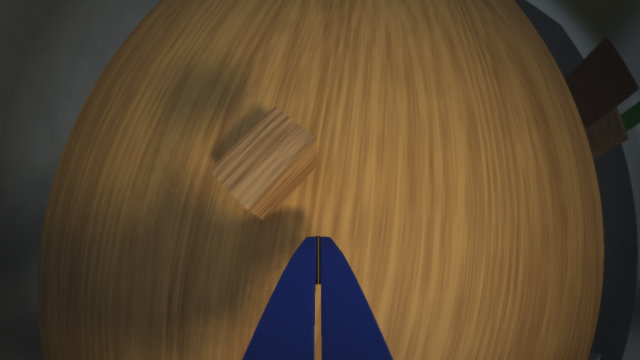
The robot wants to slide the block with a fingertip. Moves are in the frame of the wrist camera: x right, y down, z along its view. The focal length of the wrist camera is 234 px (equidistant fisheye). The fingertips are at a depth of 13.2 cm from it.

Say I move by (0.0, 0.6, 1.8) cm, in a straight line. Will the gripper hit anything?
No

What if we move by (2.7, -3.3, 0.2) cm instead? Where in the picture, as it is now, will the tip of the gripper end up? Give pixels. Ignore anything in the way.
(364, 182)

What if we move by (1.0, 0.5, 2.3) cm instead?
(333, 237)
